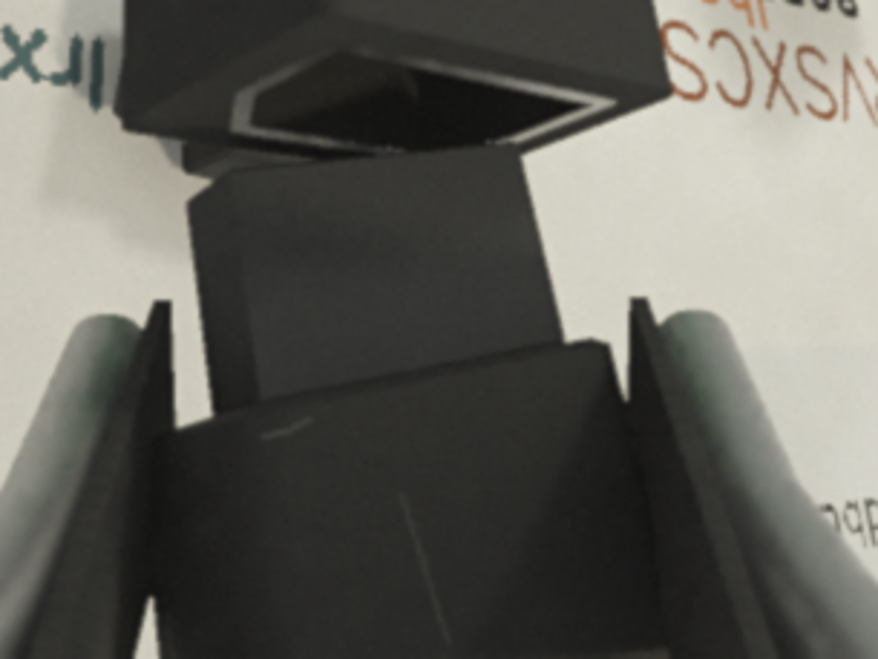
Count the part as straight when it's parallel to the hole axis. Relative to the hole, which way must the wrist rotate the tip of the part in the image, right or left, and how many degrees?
Right, 6 degrees
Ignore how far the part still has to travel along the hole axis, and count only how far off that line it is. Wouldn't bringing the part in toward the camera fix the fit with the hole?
Yes
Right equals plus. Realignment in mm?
5.0 mm
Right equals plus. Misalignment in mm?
-5.0 mm
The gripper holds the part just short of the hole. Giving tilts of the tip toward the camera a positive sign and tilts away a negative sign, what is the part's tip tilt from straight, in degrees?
+5°
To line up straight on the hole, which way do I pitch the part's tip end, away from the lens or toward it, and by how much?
Away from the lens, 5°
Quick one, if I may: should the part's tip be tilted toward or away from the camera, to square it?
Away
